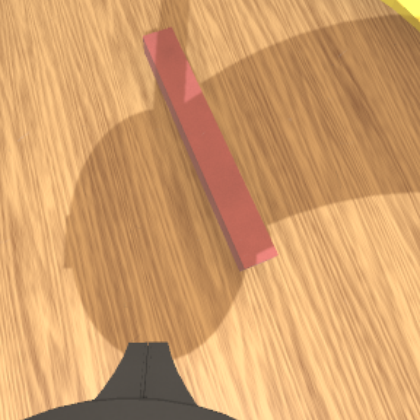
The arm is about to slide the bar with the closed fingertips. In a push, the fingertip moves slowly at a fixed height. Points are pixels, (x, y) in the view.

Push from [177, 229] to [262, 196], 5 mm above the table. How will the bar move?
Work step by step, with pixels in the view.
In the view, it goes mostly right.
The center of mass is at [203, 142].
The push's line passes below the center of mass.
Pushing right, below the center of mass, turns it counterclockwise.
Answer: It slides, and turns counterclockwise by about 25° (seen from above).
